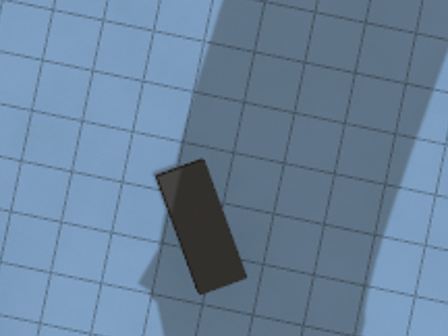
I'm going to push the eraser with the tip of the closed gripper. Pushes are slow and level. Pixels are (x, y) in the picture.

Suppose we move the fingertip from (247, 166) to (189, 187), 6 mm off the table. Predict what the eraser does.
It slides, and turns counterclockwise by about 30° (seen from above).
